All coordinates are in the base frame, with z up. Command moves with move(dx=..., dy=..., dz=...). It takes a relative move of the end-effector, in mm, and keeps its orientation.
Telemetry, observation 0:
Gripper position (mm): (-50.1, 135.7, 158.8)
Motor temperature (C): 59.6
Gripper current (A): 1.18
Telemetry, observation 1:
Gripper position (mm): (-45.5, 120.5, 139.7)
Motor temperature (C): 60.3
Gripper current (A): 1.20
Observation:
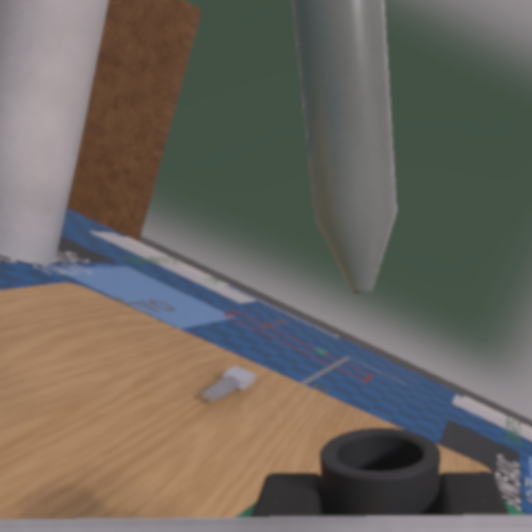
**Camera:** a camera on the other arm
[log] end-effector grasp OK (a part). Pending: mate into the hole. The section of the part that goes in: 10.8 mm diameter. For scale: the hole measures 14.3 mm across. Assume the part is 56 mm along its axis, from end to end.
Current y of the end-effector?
120.5 mm
